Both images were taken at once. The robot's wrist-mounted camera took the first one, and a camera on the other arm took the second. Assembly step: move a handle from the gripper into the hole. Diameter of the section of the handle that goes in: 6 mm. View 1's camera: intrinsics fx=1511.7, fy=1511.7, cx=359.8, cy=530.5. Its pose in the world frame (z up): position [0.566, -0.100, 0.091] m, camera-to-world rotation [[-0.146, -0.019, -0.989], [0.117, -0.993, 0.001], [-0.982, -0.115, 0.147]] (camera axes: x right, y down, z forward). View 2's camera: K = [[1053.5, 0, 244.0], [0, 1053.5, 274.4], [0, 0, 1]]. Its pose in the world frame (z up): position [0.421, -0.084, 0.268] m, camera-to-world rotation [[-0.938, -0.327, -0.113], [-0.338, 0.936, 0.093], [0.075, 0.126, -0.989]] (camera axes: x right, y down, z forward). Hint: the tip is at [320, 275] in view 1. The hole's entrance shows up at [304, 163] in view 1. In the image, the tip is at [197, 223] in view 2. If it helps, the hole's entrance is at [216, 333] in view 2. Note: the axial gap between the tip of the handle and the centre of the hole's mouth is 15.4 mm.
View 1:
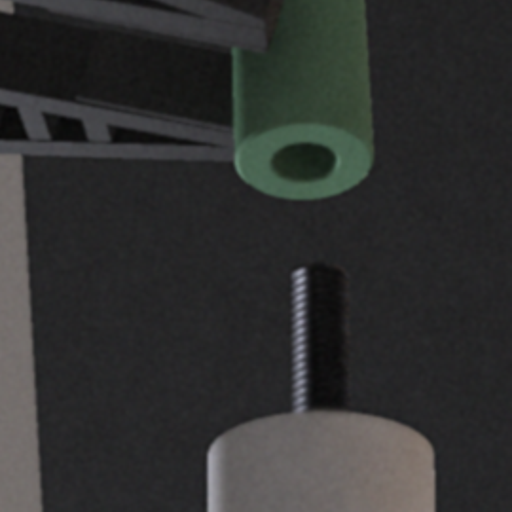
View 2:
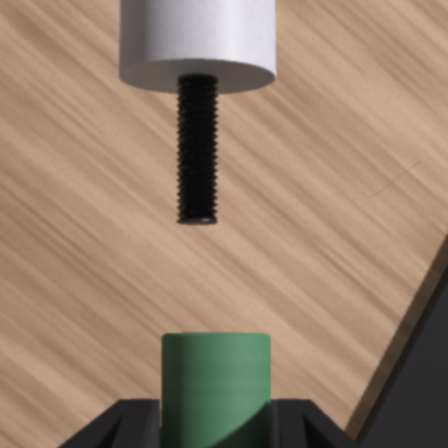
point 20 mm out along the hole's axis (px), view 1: [311, 327]
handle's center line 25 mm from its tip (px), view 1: [321, 501]
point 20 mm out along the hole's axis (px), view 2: [216, 189]
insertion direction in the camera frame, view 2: [0.00, 1.00, -0.08]
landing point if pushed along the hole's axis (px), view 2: [196, 334]
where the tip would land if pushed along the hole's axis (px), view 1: [314, 147]
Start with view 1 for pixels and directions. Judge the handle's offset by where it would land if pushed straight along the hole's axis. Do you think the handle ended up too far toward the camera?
Yes
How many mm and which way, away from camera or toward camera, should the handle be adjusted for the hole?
3 mm away from the camera.
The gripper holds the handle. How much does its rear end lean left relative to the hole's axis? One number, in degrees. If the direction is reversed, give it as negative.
2
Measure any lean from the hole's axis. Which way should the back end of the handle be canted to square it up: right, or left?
It should be canted right.
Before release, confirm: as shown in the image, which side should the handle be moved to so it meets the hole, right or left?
Left
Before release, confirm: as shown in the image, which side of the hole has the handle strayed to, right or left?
Right
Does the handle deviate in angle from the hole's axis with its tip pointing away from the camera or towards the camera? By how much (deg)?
0°
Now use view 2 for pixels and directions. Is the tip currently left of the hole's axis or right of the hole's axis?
left
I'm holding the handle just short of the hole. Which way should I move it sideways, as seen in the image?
Right.
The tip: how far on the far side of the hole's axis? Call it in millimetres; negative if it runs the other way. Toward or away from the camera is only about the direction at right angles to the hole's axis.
1
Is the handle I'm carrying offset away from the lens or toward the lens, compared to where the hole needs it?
It's offset away from the lens.
